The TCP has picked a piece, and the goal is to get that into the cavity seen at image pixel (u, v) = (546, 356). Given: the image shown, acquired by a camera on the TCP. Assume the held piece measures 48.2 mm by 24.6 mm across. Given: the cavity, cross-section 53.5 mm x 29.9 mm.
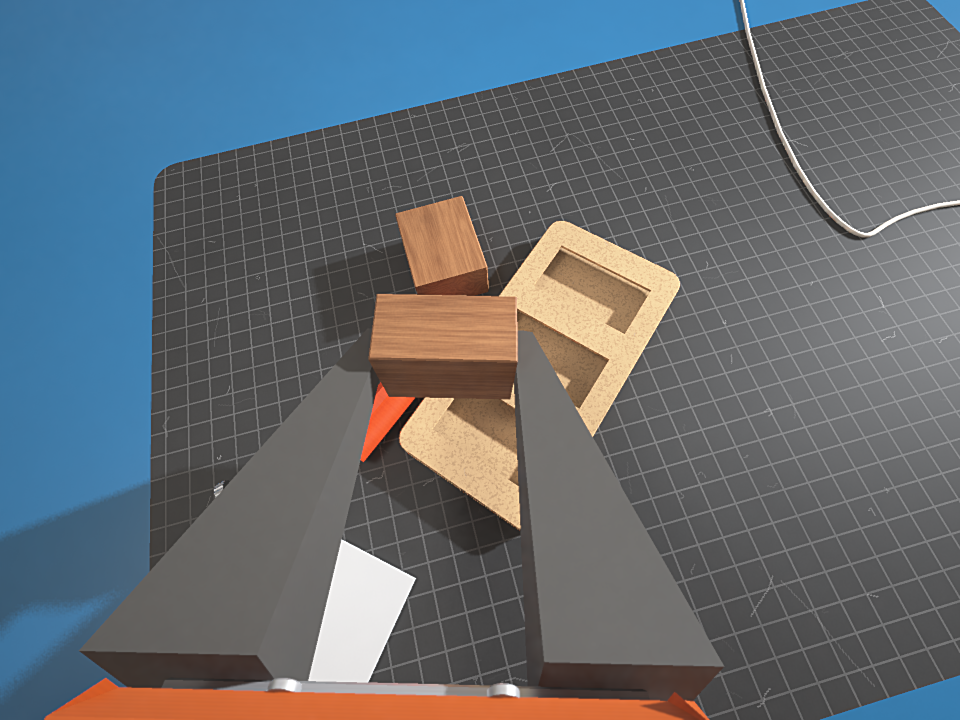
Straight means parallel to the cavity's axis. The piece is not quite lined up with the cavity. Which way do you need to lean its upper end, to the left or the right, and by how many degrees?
To the left, 3°
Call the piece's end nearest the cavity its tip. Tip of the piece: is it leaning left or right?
Left.
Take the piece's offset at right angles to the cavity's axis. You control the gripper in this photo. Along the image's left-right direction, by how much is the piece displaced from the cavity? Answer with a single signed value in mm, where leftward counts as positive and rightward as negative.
+42.9 mm
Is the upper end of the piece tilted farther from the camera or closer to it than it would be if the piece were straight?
farther
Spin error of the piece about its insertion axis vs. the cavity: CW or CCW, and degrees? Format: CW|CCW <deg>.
CCW 32
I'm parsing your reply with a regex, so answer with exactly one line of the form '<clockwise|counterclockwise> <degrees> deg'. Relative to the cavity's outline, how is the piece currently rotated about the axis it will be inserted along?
counterclockwise 32 deg
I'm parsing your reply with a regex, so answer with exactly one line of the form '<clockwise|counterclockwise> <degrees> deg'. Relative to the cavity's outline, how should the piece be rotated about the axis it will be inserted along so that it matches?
clockwise 32 deg
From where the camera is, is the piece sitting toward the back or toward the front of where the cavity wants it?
front
